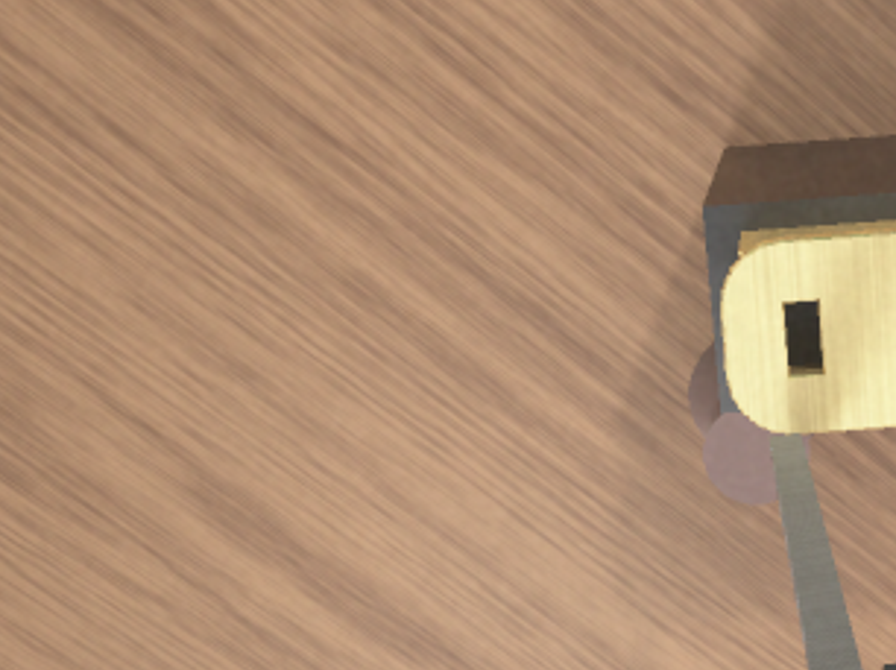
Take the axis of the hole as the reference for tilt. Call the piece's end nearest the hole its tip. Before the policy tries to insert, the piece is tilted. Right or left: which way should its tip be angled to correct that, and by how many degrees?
Right, 3 degrees
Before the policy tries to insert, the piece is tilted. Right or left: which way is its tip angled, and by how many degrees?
Left, 3 degrees
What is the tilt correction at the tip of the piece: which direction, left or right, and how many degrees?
Right, 3°
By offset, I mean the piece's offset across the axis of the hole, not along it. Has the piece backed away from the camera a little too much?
Yes
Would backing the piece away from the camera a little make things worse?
Yes
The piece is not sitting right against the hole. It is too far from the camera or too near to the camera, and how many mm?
Too far from the camera, by 19.0 mm.
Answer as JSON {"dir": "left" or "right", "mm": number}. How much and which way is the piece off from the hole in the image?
{"dir": "left", "mm": 3.8}
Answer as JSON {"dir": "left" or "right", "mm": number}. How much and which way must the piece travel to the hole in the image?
{"dir": "right", "mm": 3.8}
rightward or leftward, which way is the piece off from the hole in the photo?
leftward
